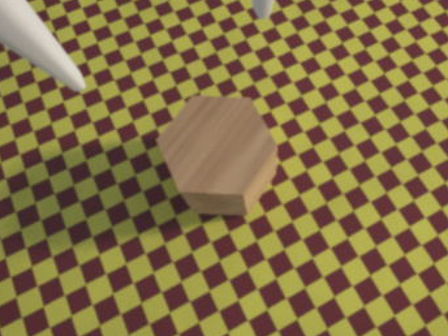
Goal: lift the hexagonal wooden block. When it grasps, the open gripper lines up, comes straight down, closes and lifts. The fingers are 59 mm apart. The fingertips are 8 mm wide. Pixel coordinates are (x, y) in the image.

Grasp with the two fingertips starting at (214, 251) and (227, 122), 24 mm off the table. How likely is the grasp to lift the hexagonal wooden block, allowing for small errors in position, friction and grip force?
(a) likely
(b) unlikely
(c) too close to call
b
